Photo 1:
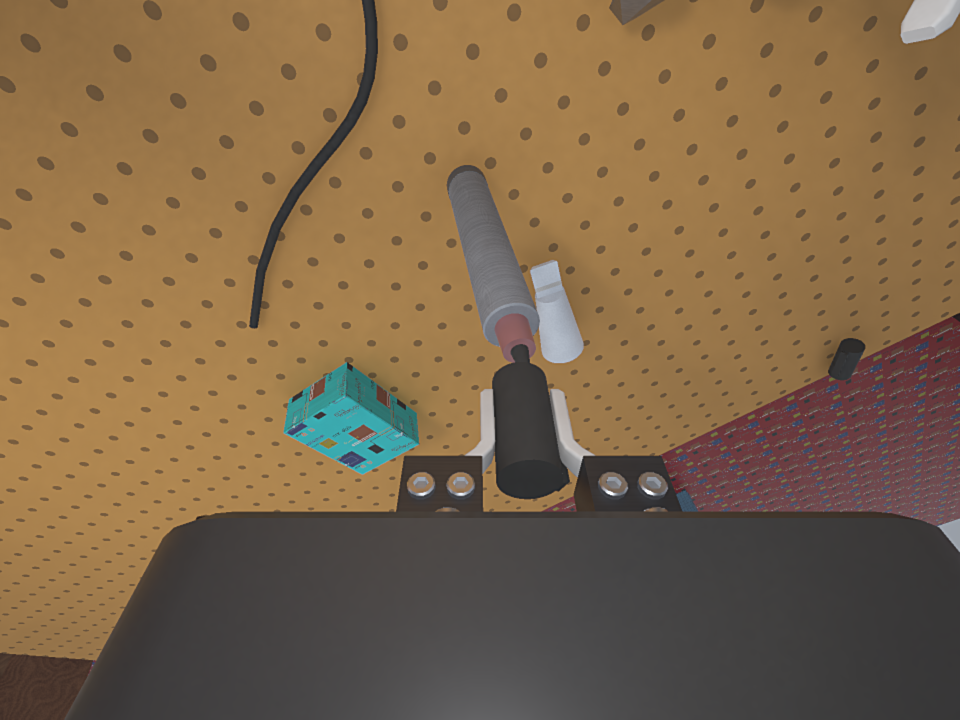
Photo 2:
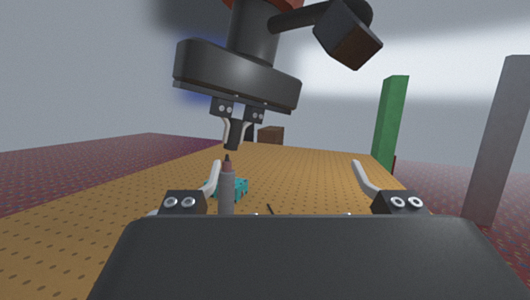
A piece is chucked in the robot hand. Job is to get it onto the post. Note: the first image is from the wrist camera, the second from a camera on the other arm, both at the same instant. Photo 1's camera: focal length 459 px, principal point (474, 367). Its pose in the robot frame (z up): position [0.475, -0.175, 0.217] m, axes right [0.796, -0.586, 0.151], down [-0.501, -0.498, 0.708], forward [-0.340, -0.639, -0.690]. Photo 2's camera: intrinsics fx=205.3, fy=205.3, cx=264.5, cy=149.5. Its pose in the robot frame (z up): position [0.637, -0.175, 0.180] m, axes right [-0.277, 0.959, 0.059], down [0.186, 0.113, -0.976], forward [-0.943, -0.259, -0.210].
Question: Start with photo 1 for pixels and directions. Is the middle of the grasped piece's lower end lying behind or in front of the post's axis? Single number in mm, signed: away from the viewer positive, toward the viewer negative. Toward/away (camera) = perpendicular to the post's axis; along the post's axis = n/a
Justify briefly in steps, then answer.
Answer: Photo 1: leading end at (519, 381), post at (525, 368)
Photo 2: leading end at (230, 149), post at (227, 154)
Let g be the gap along the axis, d the offset away from photo 1's camera, and s the offset to the right in photo 1
s ≈ -2.8 mm
In photo 1 it looks 3.1 mm out along the axis: 0.74 g + 0.67 d + 0.01 s = 3.1
In photo 2 it looks 5.7 mm out along the axis: 0.97 g + 0.17 d - 0.16 s = 5.7
Solving: g = 5.7 mm, d = -1.6 mm
Answer: -1.6
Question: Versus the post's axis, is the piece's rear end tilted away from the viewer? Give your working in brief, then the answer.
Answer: If it were straight, the piece would be seen about 50° from end-on
It's seen about 43° from end-on
Its rear end leans 50 - 43 = 7° toward the viewer, so its leading end points away from the viewer
Answer: no
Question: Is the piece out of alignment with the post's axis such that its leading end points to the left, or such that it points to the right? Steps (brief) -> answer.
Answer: Leading end at (519, 381)
30 mm back along its center line: (528, 469)
If it were straight, that would be at (546, 473)
The difference has a component of 15.7 px to the left
At about 4.25 px/mm, that's 15.7 / 4.25 = 3.7 mm
Its rear end leans asin(3.7 / 30) = 7° that way, so its leading end points to the right
Answer: right
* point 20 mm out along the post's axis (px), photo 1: (542, 422)
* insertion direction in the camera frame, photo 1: [-0.15, -0.71, 0.69]
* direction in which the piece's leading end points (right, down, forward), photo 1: [0.00, -0.66, 0.75]
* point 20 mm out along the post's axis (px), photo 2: (227, 135)
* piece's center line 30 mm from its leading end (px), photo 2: (235, 121)
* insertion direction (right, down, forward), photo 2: [-0.06, 0.98, 0.21]
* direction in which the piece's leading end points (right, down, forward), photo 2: [-0.22, 0.96, 0.18]
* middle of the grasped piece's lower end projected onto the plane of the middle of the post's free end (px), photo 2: (230, 154)
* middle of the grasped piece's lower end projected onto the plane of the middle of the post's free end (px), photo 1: (514, 367)
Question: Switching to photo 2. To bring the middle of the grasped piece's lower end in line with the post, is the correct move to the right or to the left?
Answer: left
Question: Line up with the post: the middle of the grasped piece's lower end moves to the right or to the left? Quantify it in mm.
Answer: left, 3.1 mm
